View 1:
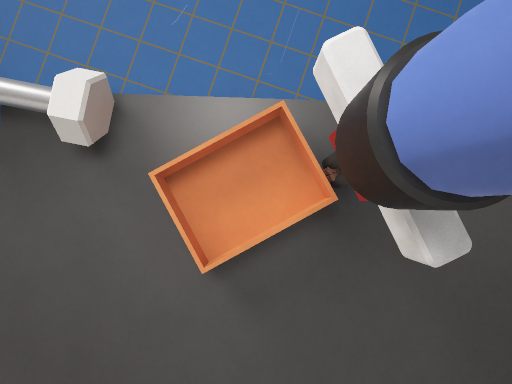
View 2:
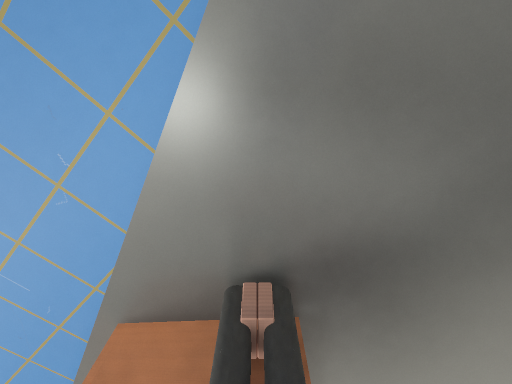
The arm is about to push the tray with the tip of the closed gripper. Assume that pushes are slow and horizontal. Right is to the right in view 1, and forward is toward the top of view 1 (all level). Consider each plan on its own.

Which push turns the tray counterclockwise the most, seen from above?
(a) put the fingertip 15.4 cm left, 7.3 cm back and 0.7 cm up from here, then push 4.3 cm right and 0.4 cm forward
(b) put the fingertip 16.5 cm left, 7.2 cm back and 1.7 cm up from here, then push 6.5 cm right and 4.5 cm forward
(a)

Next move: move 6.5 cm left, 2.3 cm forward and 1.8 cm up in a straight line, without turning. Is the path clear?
No.
